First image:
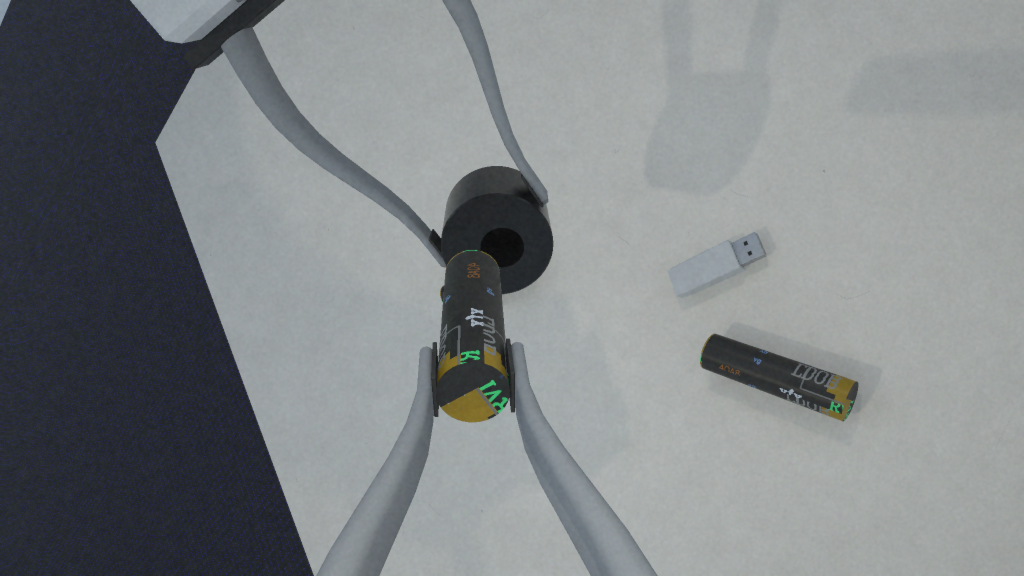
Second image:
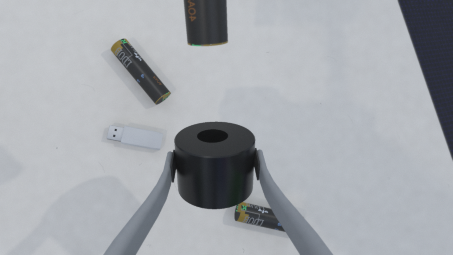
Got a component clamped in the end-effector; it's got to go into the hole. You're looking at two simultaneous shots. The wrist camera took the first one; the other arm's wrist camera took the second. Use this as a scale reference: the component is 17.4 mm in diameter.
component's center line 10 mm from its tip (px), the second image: (206, 18)
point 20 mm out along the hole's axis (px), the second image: (212, 102)
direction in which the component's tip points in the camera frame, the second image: [0.04, 0.91, 0.42]
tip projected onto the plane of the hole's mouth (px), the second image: (210, 152)
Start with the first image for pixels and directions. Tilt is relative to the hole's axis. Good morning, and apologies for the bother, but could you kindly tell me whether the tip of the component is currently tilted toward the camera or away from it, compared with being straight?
Away
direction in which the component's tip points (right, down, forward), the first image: [-0.05, -0.46, 0.89]
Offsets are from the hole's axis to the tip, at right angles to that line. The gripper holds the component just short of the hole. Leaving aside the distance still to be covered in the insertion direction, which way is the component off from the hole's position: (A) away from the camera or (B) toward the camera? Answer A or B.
B
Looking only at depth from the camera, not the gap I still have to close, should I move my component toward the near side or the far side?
Toward the far side.
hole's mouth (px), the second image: (212, 135)
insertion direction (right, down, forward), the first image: [-0.03, -0.49, 0.87]
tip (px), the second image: (207, 42)
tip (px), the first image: (472, 274)
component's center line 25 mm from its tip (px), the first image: (472, 313)
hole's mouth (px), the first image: (502, 247)
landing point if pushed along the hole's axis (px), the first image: (475, 208)
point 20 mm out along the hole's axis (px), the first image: (503, 271)
